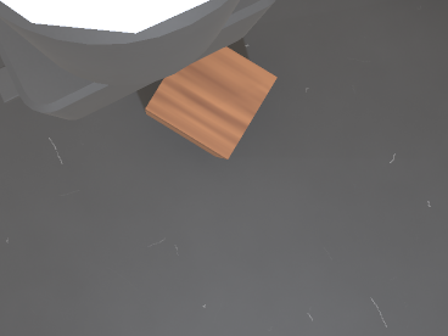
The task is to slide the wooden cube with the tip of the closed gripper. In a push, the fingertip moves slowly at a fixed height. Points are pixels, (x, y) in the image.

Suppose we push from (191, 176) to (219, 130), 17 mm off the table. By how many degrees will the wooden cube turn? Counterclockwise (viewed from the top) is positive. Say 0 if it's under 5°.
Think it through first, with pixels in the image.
In the image, it goes mostly up.
The center of mass is at (206, 97).
The push's line passes right of the center of mass.
Pushing up, right of the center of mass, turns it counterclockwise.
Answer: 21
